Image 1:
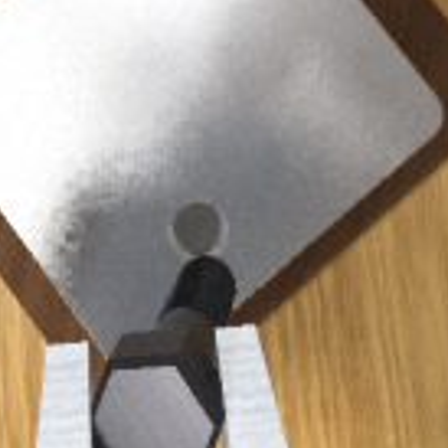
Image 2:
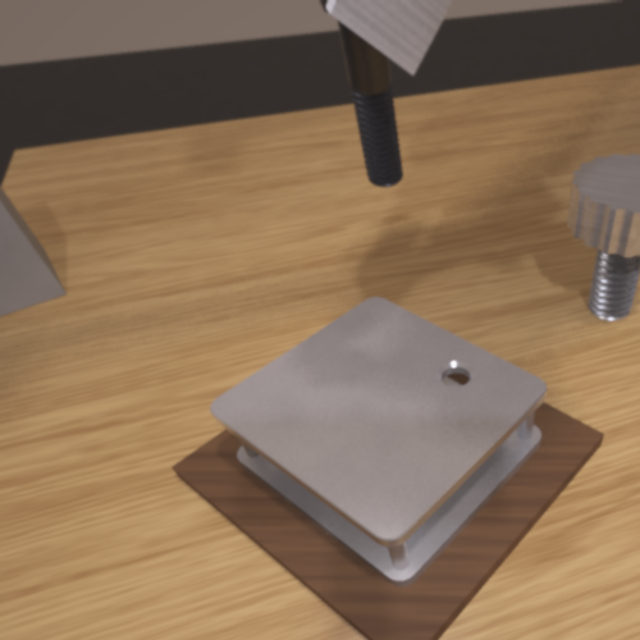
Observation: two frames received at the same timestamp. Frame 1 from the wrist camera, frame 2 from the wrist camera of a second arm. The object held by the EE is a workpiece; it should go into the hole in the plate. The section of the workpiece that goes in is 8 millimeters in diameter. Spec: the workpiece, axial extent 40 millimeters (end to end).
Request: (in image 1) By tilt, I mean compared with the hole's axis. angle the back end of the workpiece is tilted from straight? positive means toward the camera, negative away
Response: +4°
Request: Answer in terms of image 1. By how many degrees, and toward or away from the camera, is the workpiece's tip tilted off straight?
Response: 4 degrees, away from the camera.
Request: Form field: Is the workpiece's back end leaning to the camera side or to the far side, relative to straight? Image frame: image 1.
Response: The back end leans 4° to the camera side.
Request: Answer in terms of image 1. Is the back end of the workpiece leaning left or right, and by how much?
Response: Left, 12°
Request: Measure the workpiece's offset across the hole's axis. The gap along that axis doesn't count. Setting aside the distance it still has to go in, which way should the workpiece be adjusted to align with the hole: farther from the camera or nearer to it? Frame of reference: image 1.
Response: Farther
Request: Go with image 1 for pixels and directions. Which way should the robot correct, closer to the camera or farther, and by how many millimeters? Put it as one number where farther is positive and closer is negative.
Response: +13.8 mm
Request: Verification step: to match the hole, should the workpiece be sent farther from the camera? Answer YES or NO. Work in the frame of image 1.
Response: YES
